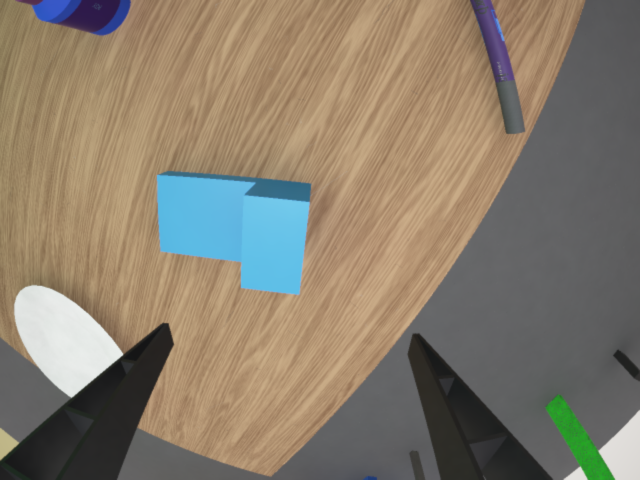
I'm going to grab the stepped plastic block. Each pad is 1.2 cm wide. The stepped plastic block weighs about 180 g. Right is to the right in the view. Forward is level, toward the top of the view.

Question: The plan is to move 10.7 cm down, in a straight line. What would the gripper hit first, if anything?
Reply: The stepped plastic block

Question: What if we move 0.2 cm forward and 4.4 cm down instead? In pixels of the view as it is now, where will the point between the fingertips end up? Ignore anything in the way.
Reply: (293, 290)

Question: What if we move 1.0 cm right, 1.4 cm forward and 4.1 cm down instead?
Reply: (311, 271)

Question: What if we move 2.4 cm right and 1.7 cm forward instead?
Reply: (345, 311)

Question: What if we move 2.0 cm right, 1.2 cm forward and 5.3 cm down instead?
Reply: (329, 265)
